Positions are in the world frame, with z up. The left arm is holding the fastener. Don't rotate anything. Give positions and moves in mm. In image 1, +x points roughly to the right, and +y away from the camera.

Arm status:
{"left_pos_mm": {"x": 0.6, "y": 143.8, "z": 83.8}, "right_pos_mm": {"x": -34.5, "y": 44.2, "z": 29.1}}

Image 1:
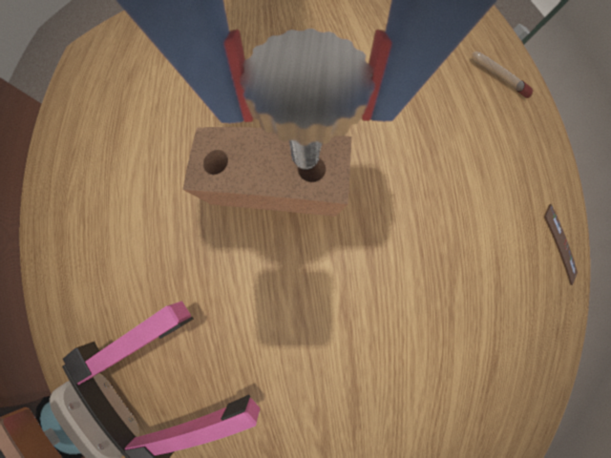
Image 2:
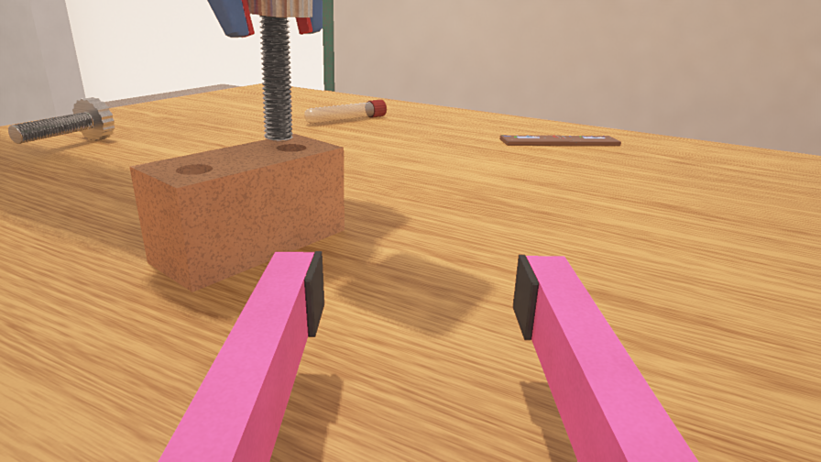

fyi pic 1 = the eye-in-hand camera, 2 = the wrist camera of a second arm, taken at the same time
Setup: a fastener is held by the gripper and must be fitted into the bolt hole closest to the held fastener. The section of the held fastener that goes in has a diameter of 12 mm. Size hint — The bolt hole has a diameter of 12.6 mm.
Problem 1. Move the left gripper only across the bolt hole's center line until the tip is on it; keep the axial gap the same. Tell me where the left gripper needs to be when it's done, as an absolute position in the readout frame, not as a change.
{"x": 3.9, "y": 139.7, "z": 83.8}
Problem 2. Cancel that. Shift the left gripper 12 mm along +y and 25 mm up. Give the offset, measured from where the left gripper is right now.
{"x": 0.0, "y": 12.0, "z": 25.0}
